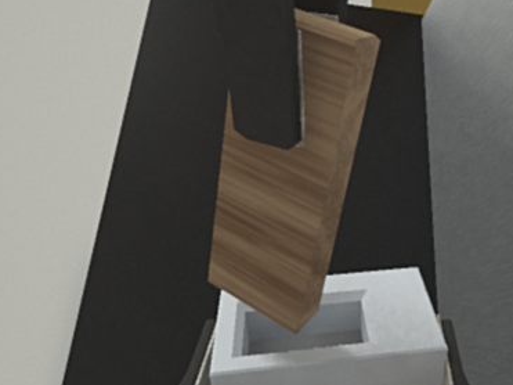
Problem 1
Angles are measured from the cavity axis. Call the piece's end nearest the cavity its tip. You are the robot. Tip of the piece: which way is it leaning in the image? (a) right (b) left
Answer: b
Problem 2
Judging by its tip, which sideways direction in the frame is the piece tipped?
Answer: Left
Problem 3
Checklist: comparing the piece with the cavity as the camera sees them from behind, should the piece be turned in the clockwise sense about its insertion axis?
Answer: No
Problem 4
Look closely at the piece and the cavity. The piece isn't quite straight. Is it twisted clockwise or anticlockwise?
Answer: clockwise
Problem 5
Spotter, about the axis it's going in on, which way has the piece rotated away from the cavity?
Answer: Clockwise
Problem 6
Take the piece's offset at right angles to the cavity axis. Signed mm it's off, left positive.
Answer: 10 mm
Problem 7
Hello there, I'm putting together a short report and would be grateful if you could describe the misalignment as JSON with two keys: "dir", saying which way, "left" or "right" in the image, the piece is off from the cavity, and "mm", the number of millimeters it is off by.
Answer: {"dir": "left", "mm": 10}
